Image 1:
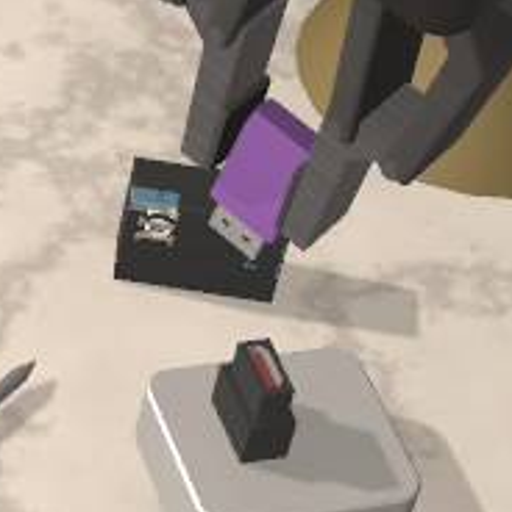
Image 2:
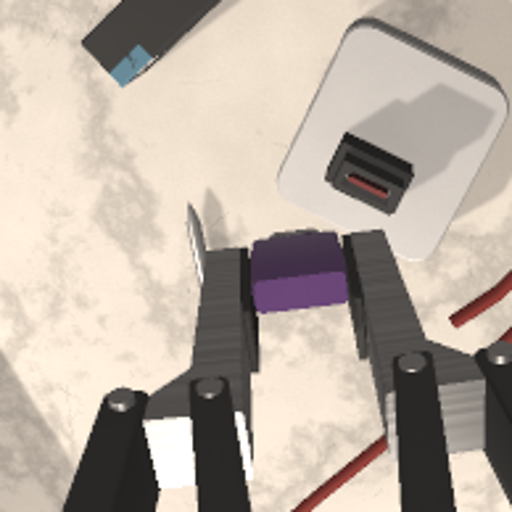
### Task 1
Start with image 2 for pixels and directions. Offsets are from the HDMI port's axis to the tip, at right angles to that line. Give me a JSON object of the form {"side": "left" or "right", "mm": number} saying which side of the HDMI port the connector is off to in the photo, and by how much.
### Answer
{"side": "left", "mm": 15}
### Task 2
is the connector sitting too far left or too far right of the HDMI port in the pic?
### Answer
too far left
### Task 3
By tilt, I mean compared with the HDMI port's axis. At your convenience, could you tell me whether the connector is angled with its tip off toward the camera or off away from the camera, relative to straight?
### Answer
Away
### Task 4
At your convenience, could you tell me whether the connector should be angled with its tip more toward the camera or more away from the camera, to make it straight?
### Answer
Toward
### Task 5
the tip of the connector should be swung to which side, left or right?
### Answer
right
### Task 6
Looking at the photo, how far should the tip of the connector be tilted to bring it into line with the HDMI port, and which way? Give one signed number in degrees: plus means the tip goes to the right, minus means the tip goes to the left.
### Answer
7°
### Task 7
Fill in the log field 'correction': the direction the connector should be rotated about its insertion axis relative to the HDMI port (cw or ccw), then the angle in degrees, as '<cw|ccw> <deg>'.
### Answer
cw 32
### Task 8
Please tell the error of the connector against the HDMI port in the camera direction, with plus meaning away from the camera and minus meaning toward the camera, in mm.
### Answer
+6 mm
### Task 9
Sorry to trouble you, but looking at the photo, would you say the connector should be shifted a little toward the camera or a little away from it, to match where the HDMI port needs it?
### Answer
toward
